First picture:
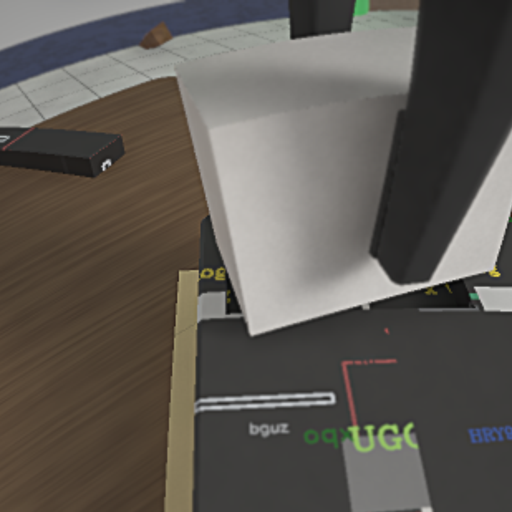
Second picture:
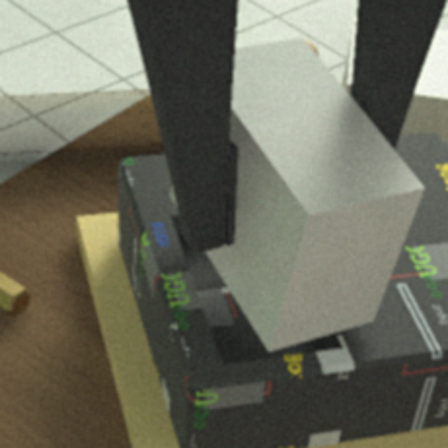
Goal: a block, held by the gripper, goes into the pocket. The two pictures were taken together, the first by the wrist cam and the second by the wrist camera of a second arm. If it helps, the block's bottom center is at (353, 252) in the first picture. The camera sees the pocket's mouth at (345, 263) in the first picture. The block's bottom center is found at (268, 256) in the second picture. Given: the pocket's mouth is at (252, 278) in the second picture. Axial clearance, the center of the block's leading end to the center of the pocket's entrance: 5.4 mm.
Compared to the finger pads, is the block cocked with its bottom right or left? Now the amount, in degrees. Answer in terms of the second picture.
3° left

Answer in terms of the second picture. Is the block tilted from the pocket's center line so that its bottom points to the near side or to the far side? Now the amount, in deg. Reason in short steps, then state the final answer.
Bottom at (268, 256)
30 mm back along its center line: (297, 149)
If it were straight, that would be at (284, 140)
The difference has a component of 6.3 px to the near side
At about 2.98 px/mm, that's 6.3 / 2.98 = 2.1 mm
Its top leans asin(2.1 / 30) = 4° that way, so its bottom points to the far side
=> 4° to the far side

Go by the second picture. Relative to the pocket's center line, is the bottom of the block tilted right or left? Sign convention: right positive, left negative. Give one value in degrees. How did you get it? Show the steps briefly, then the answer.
Bottom at (268, 256)
30 mm back along its center line: (297, 149)
If it were straight, that would be at (284, 140)
The difference has a component of 13.8 px right
At about 5.16 px/mm, that's 13.8 / 5.16 = 2.7 mm
Its top leans asin(2.7 / 30) = 5° that way, so its bottom points left
=> -5

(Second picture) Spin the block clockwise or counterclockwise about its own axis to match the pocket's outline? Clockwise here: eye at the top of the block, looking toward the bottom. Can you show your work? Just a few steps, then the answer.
Across its bottom, its midline runs from (216, 269) to (318, 244)
Matched to the pocket, that would run from (212, 260) to (323, 253)
So it's rolled about 13° counterclockwise
=> clockwise

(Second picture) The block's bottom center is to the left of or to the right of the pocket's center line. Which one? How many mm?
2.8 mm right

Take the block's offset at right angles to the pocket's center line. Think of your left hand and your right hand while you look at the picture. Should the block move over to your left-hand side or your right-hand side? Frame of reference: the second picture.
It should move over to the left-hand side.
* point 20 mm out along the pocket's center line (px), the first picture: (355, 176)
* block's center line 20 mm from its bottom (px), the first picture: (355, 161)
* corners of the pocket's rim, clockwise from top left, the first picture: (223, 230), (437, 227), (475, 308), (225, 314)
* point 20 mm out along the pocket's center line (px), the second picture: (262, 205)
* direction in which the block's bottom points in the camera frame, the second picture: [-0.19, 0.65, 0.74]
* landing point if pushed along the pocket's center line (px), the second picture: (266, 275)
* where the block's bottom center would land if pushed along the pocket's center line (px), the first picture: (350, 274)

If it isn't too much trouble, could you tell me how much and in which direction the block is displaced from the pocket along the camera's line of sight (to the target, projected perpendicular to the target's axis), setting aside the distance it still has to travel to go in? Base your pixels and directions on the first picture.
2.9 mm toward the camera

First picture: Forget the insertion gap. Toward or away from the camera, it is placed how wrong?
Too much toward the camera
